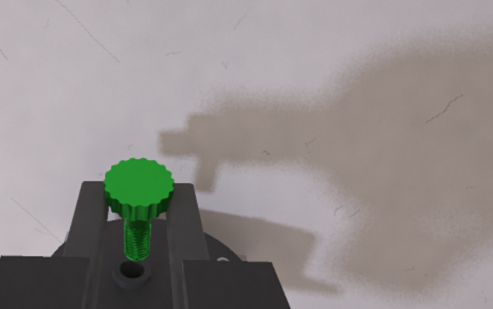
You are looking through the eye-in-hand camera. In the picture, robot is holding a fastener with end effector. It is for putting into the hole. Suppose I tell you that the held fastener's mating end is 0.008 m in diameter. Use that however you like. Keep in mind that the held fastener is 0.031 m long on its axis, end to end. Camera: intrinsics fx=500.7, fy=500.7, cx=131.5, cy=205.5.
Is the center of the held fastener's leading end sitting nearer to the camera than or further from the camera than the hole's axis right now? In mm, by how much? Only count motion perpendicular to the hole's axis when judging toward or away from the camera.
1.2 mm nearer
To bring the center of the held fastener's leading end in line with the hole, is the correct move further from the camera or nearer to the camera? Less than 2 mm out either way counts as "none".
none
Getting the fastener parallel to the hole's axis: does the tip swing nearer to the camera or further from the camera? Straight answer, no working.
Nearer
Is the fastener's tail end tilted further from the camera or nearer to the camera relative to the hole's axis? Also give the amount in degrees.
8° nearer
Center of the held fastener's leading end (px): [136, 251]
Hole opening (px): [132, 269]
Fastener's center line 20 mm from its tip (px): [138, 208]
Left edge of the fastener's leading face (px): [124, 250]
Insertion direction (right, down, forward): [-0.07, 0.78, 0.62]
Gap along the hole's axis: 9.2 mm
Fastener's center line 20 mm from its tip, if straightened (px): [142, 201]
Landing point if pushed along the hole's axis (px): [134, 272]
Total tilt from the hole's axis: 9°
